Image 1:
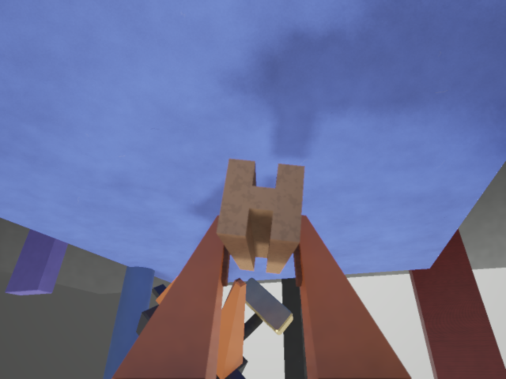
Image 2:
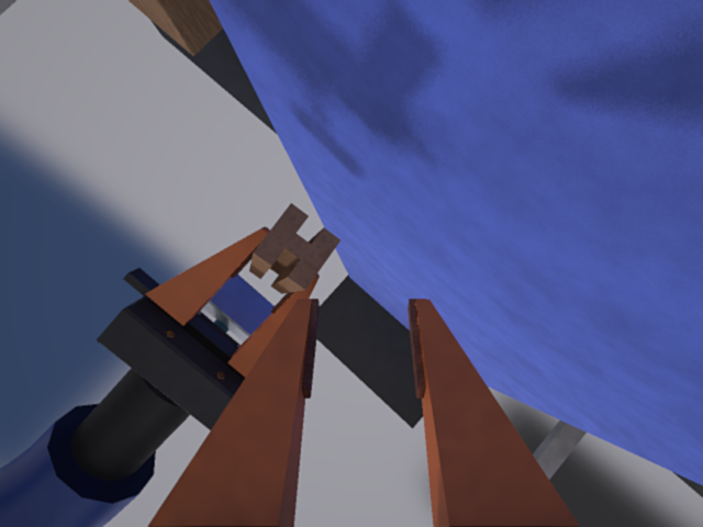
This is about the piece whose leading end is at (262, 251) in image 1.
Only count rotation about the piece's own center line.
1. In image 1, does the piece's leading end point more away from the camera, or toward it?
away

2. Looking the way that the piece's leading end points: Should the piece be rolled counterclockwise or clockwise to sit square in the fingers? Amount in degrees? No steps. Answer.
counterclockwise, 6 deg
